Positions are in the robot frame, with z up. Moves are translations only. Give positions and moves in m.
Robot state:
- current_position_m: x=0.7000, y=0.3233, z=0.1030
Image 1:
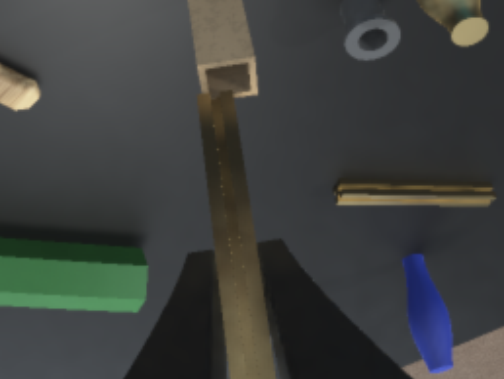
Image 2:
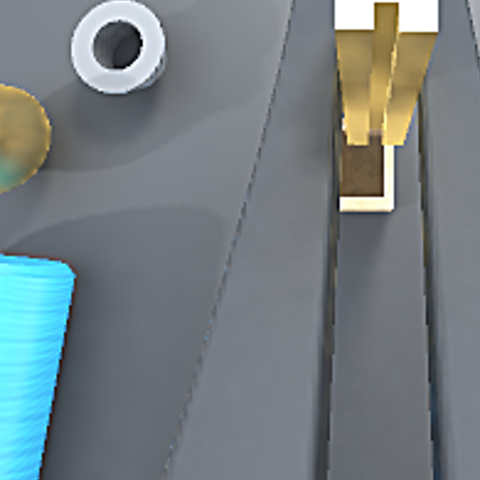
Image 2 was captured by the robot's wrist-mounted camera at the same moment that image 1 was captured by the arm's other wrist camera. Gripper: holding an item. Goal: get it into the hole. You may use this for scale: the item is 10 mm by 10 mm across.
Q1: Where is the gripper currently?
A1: x=0.7000, y=0.3233, z=0.1030

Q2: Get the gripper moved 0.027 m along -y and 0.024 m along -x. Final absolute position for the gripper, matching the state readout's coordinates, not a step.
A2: x=0.6760, y=0.2963, z=0.1030
